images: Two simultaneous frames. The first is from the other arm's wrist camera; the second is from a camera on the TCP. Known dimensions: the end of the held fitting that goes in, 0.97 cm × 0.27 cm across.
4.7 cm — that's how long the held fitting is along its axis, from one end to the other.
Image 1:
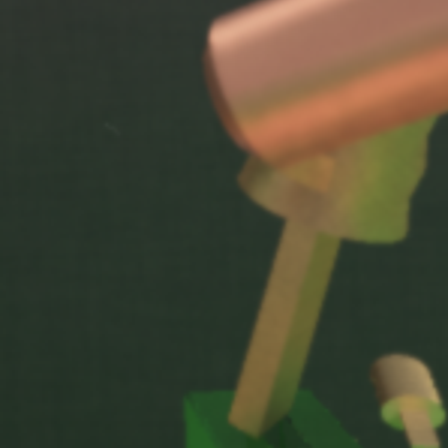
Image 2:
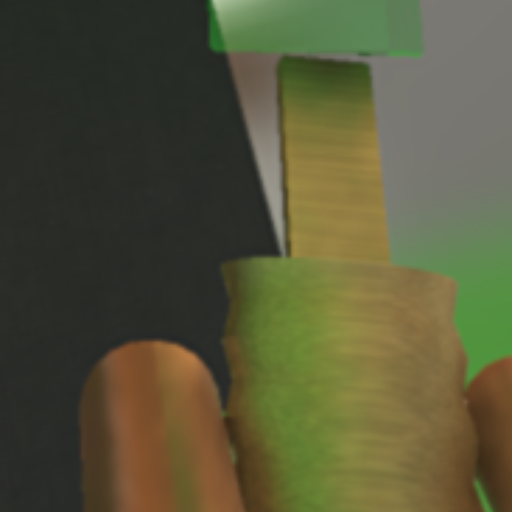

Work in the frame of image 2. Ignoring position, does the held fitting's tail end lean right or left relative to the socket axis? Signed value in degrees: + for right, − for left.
+1
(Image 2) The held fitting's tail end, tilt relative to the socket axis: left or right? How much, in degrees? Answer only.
right, 1 degree
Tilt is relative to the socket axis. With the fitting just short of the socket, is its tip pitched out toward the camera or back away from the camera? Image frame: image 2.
Back away from the camera
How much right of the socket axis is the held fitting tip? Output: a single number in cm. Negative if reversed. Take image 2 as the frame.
0.0
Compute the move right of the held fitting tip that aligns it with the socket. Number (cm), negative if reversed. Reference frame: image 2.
0.0
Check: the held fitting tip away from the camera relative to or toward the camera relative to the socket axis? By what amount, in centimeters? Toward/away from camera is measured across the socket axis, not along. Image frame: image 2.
away, 0.1 cm
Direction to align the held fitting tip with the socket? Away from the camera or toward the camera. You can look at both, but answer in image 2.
toward
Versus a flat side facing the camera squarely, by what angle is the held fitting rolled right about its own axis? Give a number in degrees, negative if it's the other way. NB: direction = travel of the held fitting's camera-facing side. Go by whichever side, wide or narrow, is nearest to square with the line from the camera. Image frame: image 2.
+14
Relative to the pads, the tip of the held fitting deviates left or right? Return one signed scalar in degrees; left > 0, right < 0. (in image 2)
-3
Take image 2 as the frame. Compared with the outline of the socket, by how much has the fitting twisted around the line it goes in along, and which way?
Clockwise, 34°.
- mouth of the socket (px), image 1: [276, 427]
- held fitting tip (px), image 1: [259, 417]
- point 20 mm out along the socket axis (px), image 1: [264, 195]
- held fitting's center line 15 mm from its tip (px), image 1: [306, 256]
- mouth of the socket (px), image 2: [317, 54]
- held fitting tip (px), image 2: [322, 62]
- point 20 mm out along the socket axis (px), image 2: [329, 269]
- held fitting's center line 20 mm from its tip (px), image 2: [338, 275]
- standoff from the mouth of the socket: 0.1 cm
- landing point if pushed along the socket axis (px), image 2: [321, 54]
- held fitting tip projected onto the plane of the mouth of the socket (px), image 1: [260, 427]
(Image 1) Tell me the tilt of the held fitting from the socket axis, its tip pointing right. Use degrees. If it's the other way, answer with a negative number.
-19
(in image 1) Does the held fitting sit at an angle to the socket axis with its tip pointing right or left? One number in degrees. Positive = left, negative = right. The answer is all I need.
+19
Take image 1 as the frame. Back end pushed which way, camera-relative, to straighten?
Away from the camera.
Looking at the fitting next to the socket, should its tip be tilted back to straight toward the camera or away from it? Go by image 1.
Its tip should be tilted back toward the camera.
